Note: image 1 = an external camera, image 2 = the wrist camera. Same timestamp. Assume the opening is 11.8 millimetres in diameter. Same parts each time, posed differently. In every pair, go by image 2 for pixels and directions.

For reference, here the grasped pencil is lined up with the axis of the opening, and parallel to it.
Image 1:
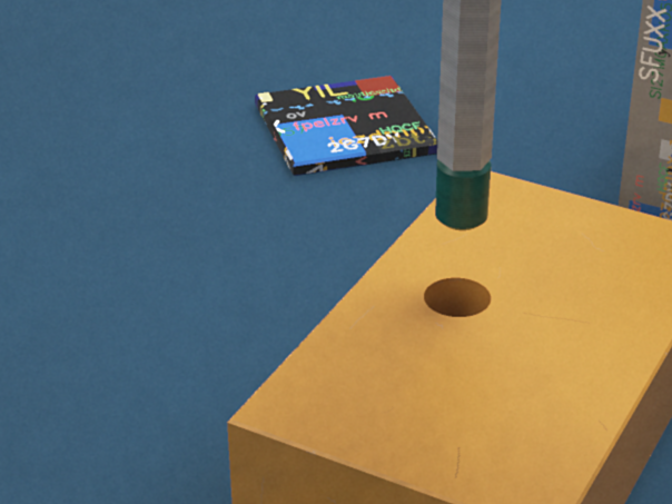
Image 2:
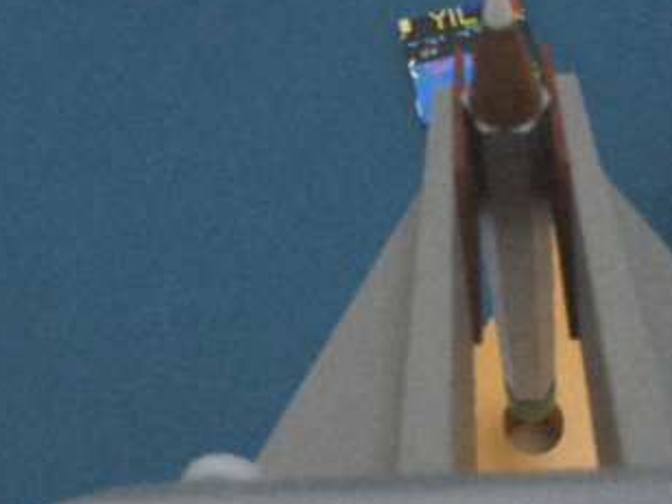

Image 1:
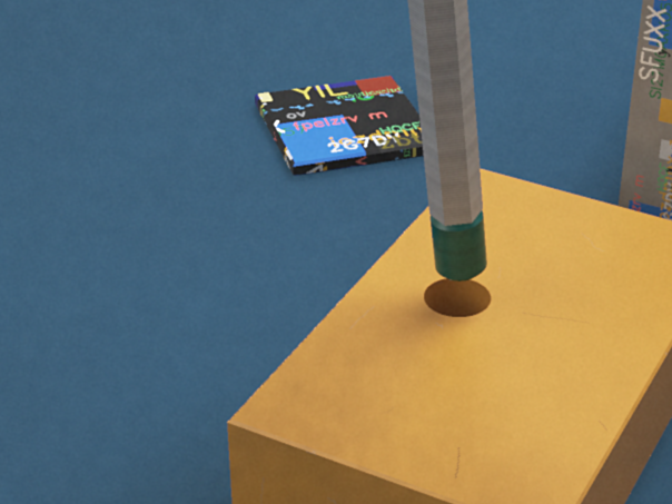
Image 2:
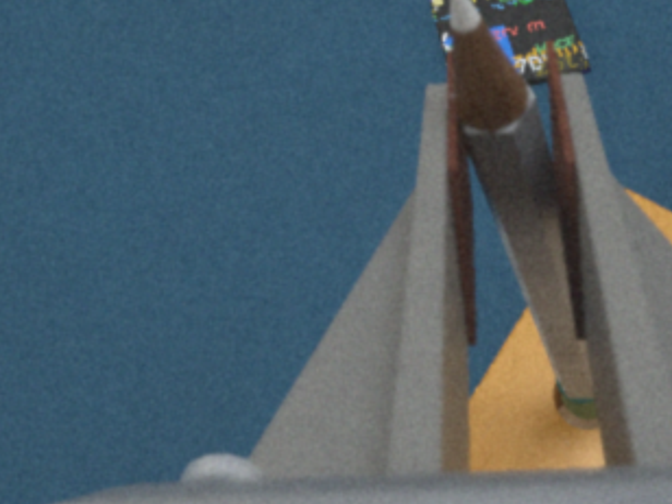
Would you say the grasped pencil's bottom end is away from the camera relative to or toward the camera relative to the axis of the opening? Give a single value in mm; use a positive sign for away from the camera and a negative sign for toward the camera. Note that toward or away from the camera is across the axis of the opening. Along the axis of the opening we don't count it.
-1.9
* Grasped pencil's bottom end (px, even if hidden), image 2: (587, 395)
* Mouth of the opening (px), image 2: (585, 396)

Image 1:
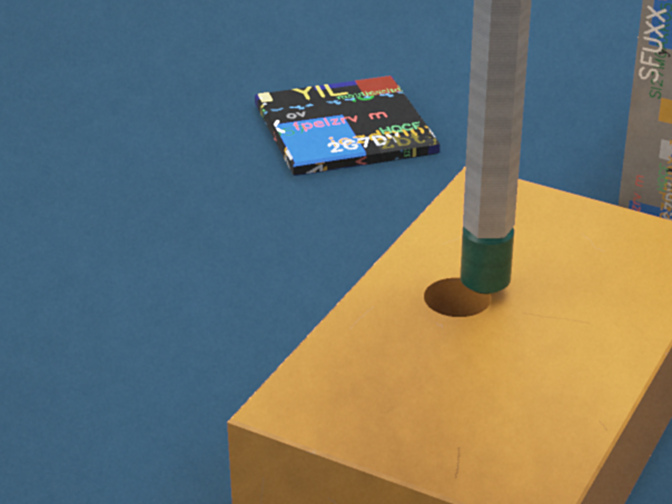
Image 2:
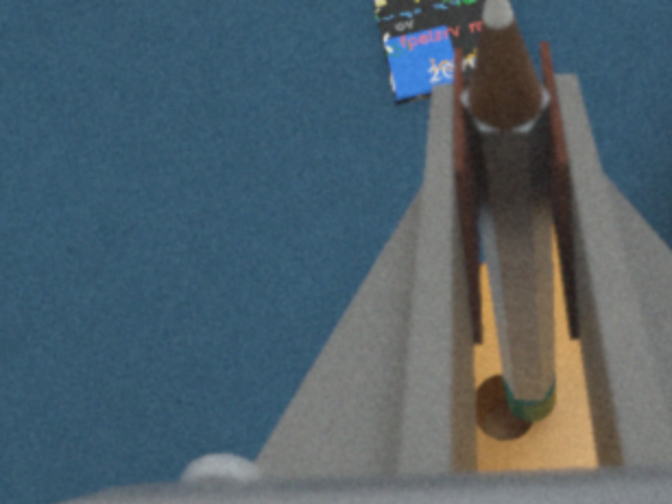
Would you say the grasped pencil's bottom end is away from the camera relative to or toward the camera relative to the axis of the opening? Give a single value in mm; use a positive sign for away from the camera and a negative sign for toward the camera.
0.6
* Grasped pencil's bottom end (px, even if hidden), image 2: (531, 397)
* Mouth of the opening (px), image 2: (504, 406)

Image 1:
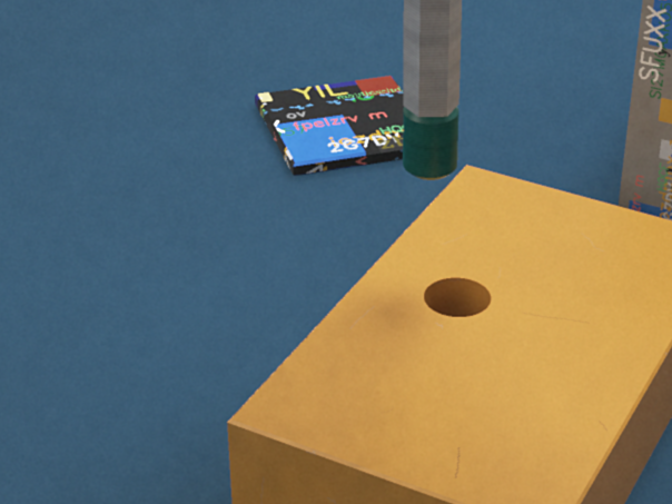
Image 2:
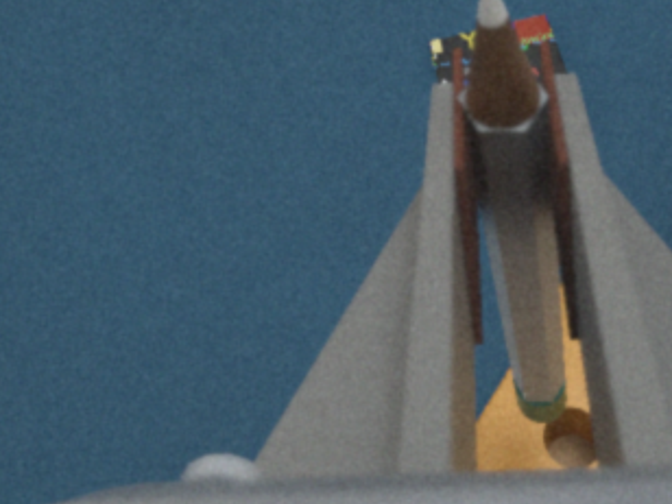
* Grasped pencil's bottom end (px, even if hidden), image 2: (541, 398)
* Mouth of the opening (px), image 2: (573, 437)

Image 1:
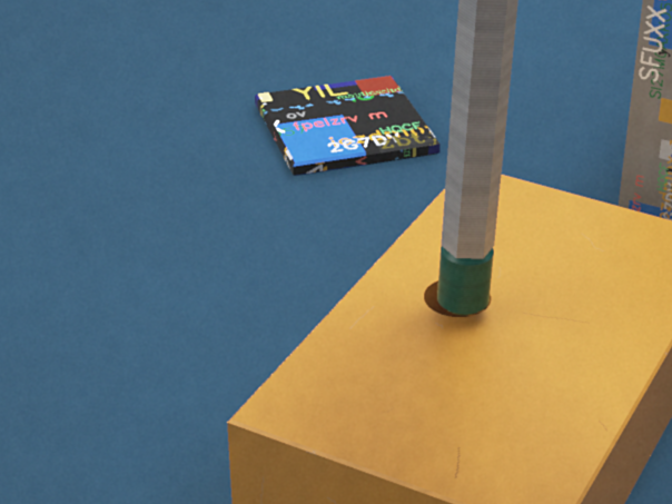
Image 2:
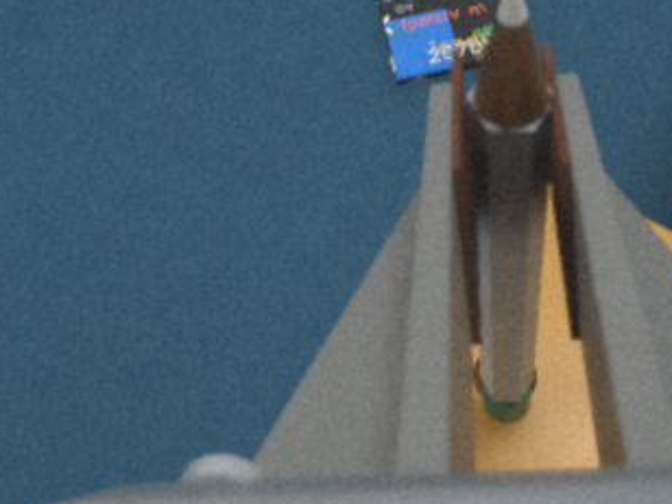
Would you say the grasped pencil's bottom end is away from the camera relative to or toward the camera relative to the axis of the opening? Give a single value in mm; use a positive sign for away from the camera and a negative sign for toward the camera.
-4.8
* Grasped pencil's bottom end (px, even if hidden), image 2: (506, 399)
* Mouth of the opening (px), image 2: (504, 375)

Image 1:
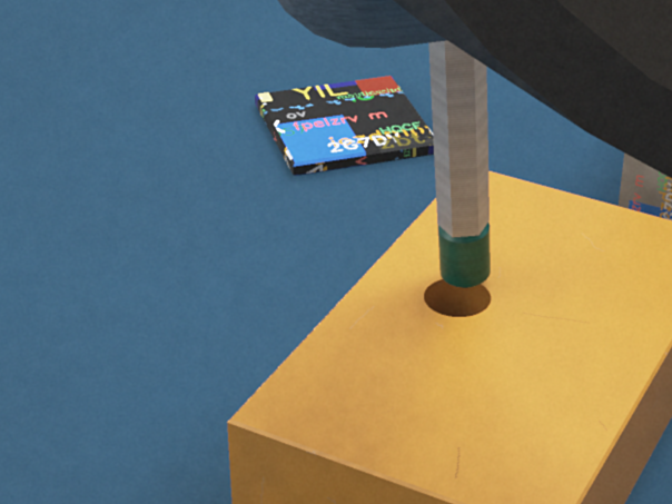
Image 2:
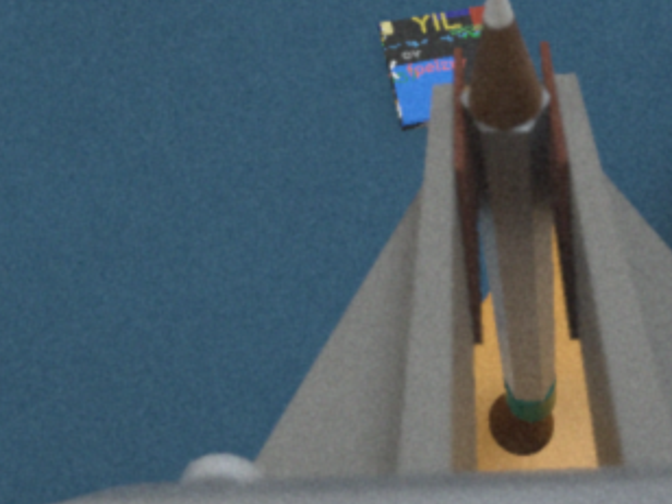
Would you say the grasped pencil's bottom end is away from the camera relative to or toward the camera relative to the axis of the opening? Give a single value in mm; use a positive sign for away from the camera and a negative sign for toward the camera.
3.9
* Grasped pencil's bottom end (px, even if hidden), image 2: (531, 397)
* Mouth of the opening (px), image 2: (521, 421)
